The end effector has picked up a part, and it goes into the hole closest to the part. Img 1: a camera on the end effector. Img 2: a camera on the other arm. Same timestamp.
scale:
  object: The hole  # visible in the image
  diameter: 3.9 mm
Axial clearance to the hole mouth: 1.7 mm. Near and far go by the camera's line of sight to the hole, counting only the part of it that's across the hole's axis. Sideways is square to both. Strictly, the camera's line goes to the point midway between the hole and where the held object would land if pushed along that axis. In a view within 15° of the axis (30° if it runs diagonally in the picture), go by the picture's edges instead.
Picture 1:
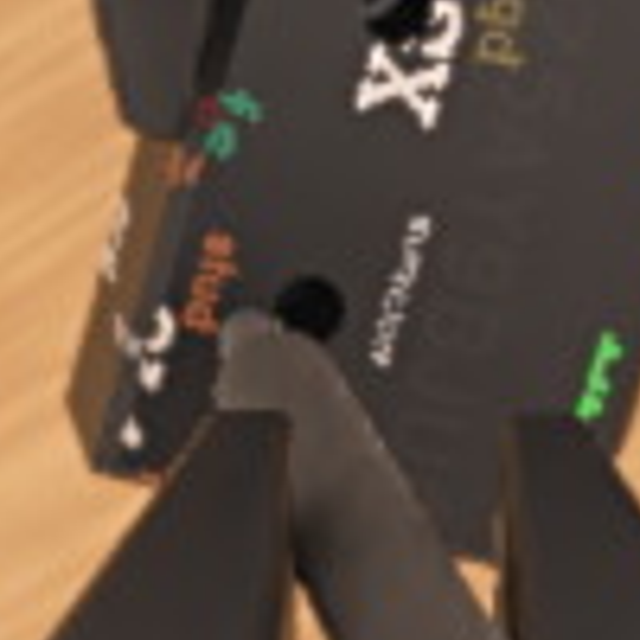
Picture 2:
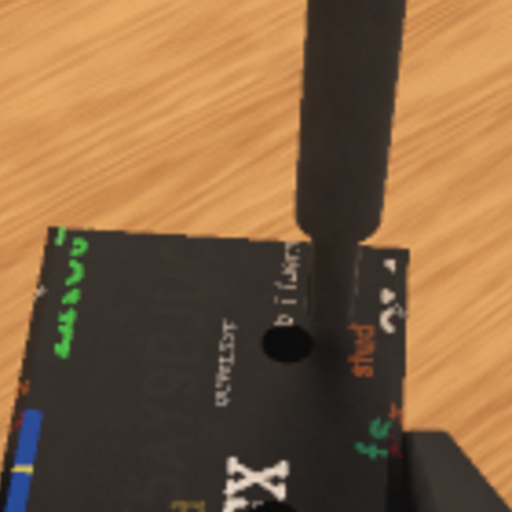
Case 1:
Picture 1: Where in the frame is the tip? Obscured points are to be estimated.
(250, 342)

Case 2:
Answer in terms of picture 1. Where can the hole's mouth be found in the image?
(309, 310)

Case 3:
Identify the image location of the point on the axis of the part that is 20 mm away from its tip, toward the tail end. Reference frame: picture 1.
(307, 447)

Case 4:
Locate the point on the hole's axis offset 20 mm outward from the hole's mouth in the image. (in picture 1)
(377, 412)

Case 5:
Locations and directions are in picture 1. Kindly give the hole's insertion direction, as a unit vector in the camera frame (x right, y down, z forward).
[-0.20, -0.31, 0.93]

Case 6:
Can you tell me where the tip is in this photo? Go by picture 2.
(329, 309)

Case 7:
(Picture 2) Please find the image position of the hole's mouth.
(287, 343)

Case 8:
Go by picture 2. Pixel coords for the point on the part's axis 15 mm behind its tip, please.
(343, 157)

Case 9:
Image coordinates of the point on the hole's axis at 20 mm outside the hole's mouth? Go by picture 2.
(297, 138)

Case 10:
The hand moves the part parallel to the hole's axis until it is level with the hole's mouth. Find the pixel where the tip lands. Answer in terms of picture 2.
(328, 325)

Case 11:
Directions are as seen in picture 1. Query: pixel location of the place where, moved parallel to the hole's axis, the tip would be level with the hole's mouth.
(245, 334)

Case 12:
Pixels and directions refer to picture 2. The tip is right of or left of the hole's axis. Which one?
right

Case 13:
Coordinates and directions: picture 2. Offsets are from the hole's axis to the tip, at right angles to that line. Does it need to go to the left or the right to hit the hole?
left

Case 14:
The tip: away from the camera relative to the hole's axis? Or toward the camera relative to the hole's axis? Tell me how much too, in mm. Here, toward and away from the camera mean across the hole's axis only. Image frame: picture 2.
2.0 mm away

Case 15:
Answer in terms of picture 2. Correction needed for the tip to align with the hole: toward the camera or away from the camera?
toward

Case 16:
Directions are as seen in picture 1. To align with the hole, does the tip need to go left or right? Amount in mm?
3.5 mm right

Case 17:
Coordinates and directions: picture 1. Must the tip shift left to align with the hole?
no
